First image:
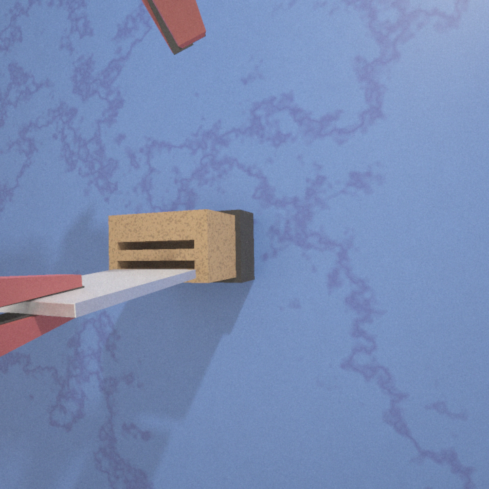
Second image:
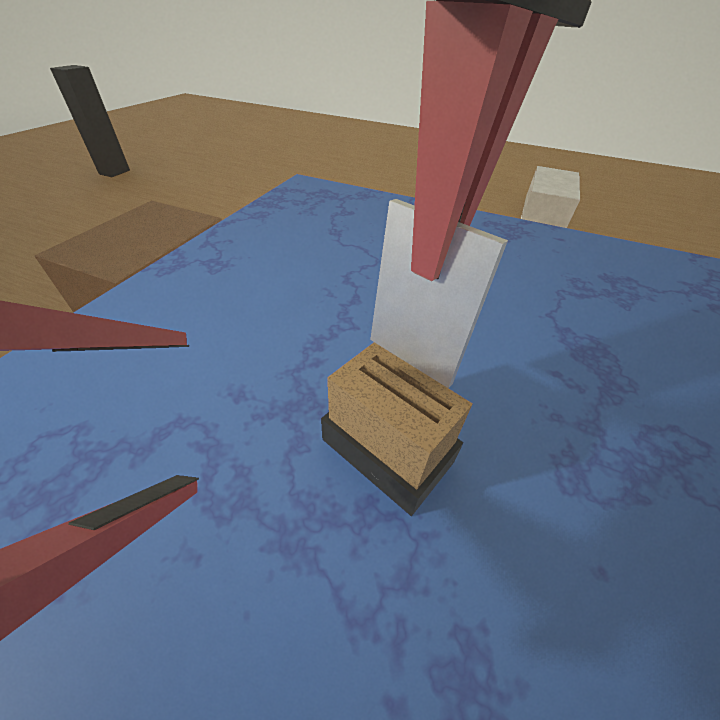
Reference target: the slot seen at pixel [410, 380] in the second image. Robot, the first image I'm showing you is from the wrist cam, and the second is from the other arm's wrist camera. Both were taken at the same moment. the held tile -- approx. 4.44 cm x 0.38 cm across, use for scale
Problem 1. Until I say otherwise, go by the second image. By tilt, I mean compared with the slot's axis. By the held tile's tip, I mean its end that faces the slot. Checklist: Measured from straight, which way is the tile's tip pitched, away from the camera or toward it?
The tip is pitched 4° toward the camera.
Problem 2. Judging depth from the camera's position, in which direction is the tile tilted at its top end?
Away from the camera's position
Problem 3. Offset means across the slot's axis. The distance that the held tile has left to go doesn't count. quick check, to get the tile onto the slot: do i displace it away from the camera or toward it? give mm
toward the camera, 5.4 mm
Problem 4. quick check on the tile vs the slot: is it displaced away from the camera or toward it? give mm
away from the camera, 5.4 mm
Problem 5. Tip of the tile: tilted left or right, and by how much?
Left by 2°
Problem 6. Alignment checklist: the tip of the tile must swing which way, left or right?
right
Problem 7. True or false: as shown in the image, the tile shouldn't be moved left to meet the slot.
True
